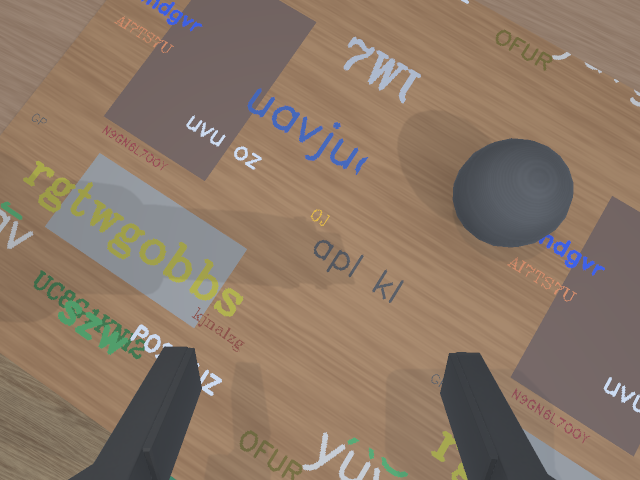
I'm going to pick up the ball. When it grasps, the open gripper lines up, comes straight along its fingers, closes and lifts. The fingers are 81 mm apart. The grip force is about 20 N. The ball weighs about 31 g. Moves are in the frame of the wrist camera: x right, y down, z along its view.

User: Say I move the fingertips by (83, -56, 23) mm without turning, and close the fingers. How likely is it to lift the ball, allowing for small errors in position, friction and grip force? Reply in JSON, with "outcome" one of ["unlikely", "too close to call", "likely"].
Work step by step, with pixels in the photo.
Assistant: Open fingertips: (428, 204) and (636, 207)
Their height above the table: 39 mm
Way in: clear.
The fingers overlap it by 5 mm from their tips.
They meet a corner or a slope.
That's too steep for friction to hold.
Answer: {"outcome": "unlikely"}

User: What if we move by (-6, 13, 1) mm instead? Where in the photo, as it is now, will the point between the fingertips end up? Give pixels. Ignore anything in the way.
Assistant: (303, 409)

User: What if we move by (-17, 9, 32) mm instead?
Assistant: (279, 366)
